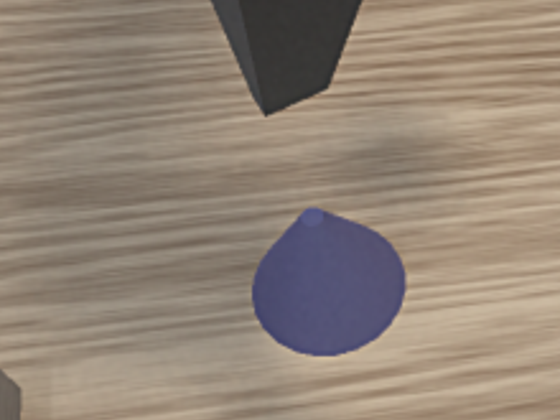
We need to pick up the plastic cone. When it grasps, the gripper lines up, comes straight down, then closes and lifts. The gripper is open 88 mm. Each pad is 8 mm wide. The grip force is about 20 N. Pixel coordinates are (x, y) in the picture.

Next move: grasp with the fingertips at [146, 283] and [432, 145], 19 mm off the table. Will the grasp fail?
Yes
